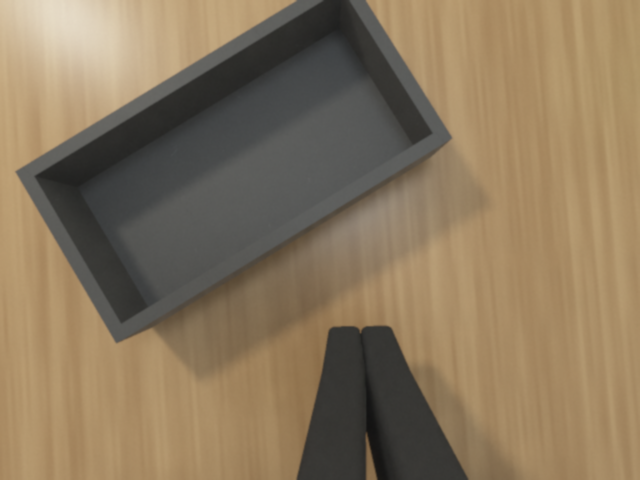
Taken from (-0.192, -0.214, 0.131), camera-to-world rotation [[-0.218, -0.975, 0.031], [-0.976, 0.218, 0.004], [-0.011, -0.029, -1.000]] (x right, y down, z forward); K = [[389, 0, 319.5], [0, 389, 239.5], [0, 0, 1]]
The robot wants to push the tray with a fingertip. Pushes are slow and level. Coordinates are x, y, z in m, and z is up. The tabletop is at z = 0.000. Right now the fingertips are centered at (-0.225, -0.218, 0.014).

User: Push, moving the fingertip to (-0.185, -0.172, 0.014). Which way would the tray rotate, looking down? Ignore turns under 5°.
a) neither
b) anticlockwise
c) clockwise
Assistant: c
